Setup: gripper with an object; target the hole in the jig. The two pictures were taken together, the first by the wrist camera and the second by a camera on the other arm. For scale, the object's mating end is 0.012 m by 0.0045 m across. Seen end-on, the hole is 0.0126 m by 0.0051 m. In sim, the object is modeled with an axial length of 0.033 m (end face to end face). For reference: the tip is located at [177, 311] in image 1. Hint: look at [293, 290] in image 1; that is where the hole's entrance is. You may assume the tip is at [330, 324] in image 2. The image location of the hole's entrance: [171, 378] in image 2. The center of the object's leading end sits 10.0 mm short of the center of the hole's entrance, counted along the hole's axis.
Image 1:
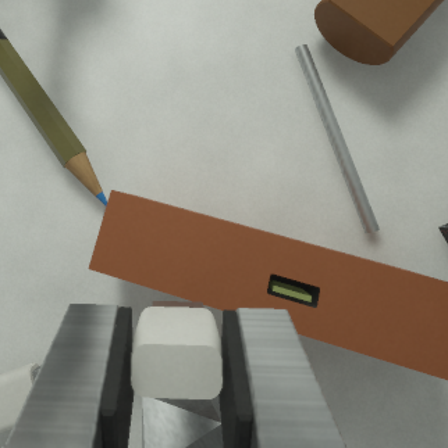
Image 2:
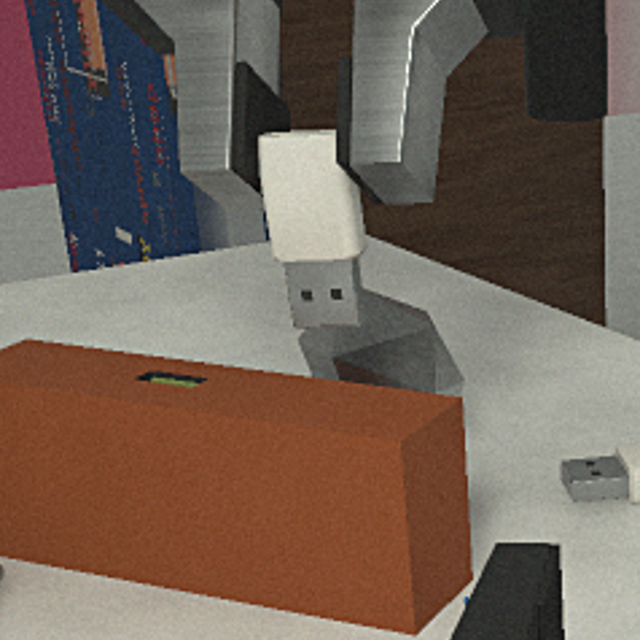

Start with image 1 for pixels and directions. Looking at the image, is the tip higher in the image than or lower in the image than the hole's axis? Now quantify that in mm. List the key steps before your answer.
Tip at [177, 311], hole at [293, 290]
Gap along the axis ≈ 10.0 mm
Pushed straight in, it lands at [179, 302]
Its miss has a component of 13.8 px toward the bottom of the picture
Scale that way ≈ 4.19 px/mm
Offset = 13.8 / 4.19 = 3.3 mm
Final answer: 3.3 mm lower
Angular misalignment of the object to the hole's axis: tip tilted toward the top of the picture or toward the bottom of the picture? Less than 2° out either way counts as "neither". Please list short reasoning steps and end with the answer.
Tip at [177, 311]
30 mm back along its center line: [176, 364]
If it were straight, that would be at [164, 353]
The difference has a component of 10.4 px toward the bottom of the picture
At about 6.75 px/mm, that's 10.4 / 6.75 = 1.5 mm
Its back end leans asin(1.5 / 30) = 3° that way, so its tip points toward the top of the picture
Final answer: Up
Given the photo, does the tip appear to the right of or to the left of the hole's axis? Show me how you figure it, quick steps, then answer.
Tip at [177, 311], hole at [293, 290]
Gap along the axis ≈ 10.0 mm
Pushed straight in, it lands at [179, 302]
Its miss has a component of 114.0 px left
Scale that way ≈ 3.96 px/mm
Offset = 114.0 / 3.96 = 28.8 mm
Final answer: Left
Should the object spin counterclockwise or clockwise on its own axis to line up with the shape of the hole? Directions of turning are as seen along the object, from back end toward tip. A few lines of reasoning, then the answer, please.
Across its tip, its midline runs from [151, 310] to [202, 311]
Matched to the hole, that would run from [152, 303] to [202, 318]
So it's rolled about 14° counterclockwise
Final answer: Clockwise
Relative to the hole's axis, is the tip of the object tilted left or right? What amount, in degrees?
4° left
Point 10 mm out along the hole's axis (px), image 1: [302, 298]
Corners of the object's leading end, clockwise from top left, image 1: [151, 300], [202, 301], [202, 322], [151, 320]
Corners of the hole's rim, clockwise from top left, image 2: [132, 379], [150, 370], [210, 378], [192, 387]
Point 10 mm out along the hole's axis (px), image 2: [163, 324]
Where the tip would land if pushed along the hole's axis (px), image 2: [335, 378]
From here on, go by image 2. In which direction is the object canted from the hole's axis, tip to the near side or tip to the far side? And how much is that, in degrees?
4° to the near side
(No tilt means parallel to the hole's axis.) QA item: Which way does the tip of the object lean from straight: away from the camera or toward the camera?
The tip leans 4° toward the camera.
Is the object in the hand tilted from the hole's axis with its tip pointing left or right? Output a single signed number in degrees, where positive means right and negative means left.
3
